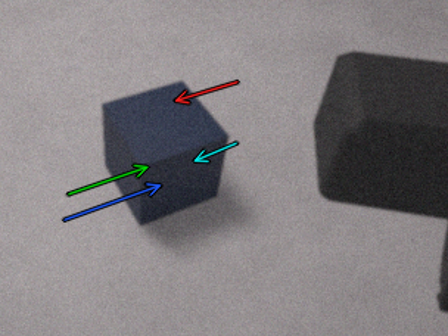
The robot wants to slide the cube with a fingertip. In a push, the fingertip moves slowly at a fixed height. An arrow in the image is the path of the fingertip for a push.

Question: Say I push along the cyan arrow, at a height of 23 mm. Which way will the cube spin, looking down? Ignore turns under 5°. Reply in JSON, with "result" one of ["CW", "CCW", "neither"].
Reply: {"result": "CW"}
